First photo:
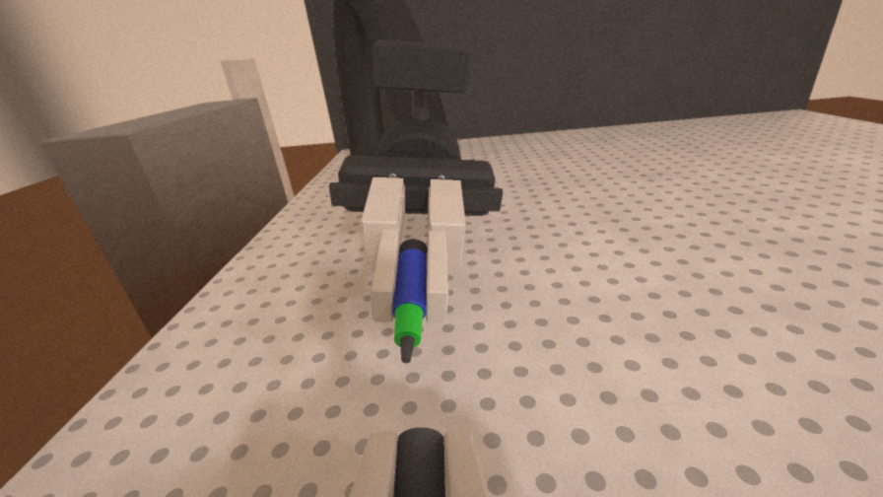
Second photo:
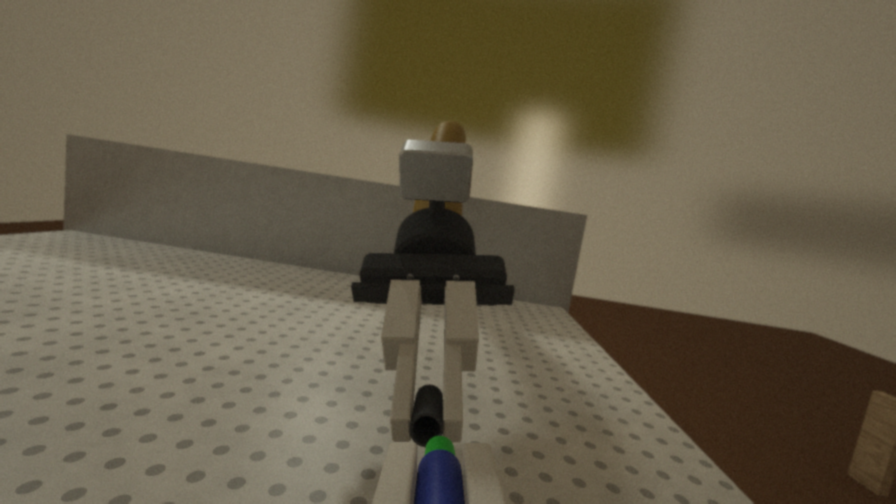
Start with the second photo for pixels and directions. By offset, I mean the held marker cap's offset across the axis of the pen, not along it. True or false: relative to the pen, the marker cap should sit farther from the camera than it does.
False
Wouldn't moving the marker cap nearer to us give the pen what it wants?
Yes
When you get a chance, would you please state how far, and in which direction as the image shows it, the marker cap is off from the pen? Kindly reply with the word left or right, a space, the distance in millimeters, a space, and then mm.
left 6.9 mm
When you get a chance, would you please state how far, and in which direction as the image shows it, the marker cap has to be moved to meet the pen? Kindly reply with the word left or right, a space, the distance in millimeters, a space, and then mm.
right 6.9 mm
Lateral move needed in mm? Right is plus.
6.9 mm
